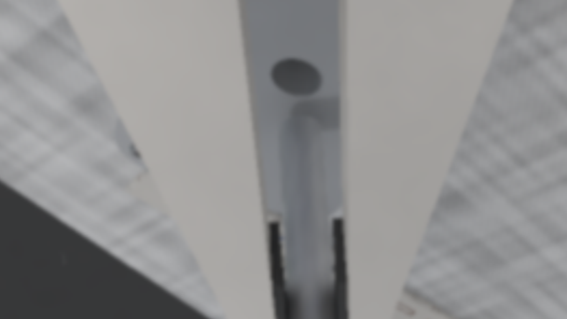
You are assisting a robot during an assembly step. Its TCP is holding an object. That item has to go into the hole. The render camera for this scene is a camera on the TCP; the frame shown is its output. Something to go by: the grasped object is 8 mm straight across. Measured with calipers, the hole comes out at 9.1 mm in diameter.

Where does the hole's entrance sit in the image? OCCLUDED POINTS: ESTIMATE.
(296, 77)
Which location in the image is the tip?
(300, 130)
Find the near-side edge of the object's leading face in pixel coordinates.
(304, 115)
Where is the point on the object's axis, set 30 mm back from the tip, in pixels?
(308, 269)
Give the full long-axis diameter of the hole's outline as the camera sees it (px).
53 px
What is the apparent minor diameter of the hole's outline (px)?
36 px
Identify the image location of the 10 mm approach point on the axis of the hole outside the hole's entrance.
(286, 119)
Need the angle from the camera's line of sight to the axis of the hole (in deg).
47°
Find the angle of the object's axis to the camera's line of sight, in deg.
50°
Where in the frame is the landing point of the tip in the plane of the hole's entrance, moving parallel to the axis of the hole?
(303, 118)
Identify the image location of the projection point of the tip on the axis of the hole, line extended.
(293, 89)
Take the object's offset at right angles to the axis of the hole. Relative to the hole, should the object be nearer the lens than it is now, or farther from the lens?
Nearer
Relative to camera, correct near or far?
Near
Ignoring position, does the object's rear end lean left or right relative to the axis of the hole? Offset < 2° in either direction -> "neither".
Right
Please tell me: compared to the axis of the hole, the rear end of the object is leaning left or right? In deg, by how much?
Right, 13°
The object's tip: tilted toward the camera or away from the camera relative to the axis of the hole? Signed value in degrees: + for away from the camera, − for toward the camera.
0
